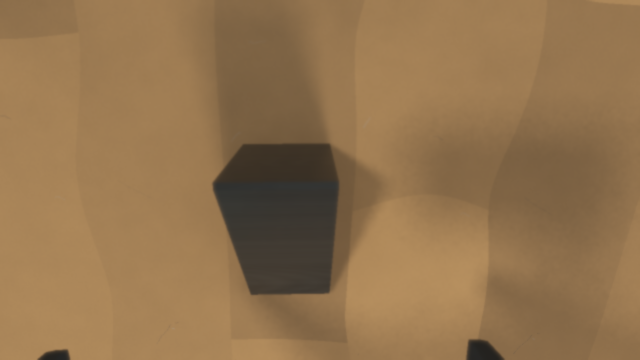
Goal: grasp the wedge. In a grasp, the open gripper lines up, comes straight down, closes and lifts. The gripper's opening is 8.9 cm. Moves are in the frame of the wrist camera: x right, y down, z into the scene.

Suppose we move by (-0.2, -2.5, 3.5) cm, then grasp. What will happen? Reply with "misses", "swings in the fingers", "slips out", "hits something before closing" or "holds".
holds
